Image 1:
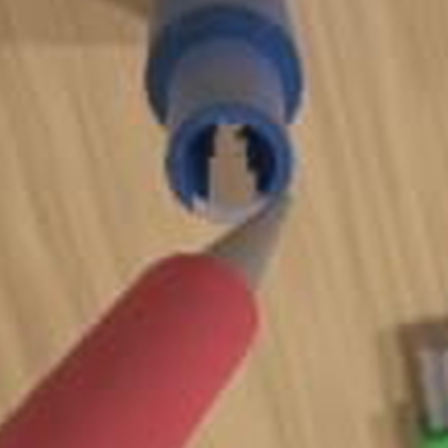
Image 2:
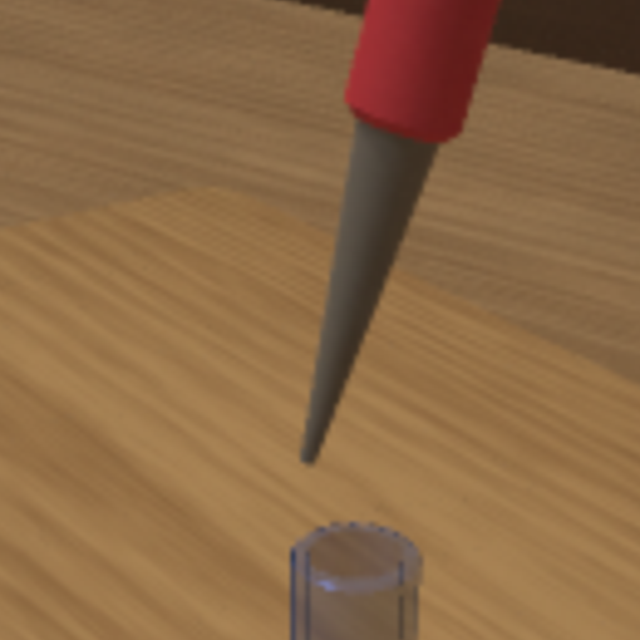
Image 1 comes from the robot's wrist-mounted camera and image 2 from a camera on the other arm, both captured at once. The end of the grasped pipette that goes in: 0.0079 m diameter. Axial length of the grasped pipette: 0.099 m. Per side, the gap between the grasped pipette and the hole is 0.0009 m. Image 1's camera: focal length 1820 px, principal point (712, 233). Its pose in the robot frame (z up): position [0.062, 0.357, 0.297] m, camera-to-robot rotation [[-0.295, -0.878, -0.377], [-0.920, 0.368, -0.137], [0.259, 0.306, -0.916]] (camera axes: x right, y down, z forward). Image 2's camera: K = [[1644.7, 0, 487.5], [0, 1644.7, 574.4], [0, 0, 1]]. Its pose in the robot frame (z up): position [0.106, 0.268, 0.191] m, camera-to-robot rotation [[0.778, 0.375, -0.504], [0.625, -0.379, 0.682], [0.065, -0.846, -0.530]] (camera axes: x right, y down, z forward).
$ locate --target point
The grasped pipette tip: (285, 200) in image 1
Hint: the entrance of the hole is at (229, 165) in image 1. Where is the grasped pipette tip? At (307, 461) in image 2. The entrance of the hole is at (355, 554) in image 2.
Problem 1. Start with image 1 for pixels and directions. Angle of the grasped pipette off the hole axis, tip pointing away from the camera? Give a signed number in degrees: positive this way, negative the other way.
2
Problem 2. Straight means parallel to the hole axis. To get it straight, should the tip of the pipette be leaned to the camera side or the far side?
Lean it 2° to the camera side.
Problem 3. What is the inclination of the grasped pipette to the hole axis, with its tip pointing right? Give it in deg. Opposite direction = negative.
15
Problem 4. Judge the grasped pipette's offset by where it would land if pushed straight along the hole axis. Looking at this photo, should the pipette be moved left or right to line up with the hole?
It should be moved left.
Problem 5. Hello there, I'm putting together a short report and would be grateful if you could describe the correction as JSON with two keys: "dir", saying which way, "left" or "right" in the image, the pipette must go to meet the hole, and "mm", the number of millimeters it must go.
{"dir": "left", "mm": 5}
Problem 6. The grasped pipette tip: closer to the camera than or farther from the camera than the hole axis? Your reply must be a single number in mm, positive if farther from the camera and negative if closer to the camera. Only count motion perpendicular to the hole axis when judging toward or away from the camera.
1
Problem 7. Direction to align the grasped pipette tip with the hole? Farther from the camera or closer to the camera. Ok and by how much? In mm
closer, 1 mm
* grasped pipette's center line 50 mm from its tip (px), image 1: (137, 385)
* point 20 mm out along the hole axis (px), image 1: (233, 222)
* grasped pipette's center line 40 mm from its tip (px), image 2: (420, 51)
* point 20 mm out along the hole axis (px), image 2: (360, 376)
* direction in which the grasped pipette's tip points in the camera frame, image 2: [-0.29, 0.87, 0.40]
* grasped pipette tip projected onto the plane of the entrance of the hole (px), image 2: (306, 563)
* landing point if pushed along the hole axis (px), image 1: (280, 169)
